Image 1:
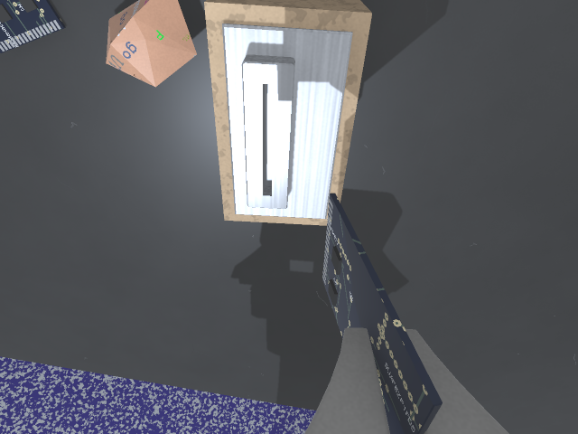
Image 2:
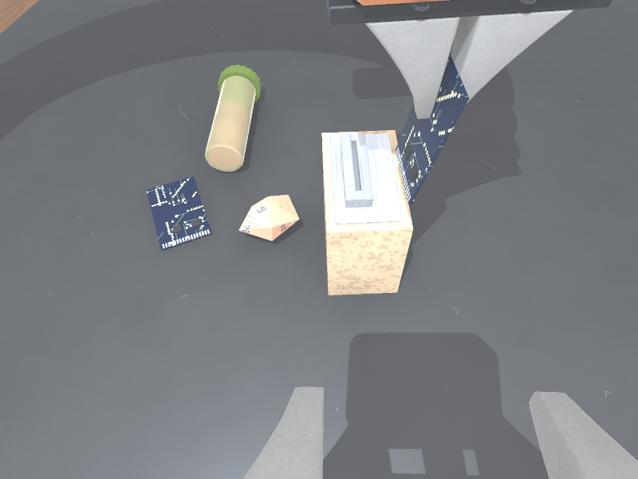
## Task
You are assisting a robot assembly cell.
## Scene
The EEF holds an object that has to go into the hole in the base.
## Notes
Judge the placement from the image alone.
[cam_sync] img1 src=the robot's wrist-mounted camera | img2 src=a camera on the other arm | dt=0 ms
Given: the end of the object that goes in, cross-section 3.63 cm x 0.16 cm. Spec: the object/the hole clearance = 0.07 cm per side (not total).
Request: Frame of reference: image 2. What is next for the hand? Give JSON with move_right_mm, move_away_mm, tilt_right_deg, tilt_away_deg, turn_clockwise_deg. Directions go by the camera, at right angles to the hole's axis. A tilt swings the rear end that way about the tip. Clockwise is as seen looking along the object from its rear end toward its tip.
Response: {"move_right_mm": -24.7, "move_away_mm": 19.6, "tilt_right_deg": -12, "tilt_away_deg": -4, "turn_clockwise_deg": 2}
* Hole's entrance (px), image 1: [267, 146]
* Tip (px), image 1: [327, 239]
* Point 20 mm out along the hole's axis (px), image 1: [261, 181]
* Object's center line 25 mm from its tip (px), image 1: [353, 302]
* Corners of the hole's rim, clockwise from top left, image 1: [262, 83], [273, 84], [271, 196], [262, 195]
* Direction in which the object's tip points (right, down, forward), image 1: [-0.20, -0.60, 0.77]
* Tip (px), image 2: [403, 176]
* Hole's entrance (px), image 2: [356, 164]
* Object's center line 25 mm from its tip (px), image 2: [421, 136]
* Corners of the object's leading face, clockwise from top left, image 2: [395, 150], [398, 150], [411, 204], [408, 204]
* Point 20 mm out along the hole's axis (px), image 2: [357, 136]
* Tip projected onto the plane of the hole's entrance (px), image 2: [399, 196]
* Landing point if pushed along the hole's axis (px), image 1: [325, 210]
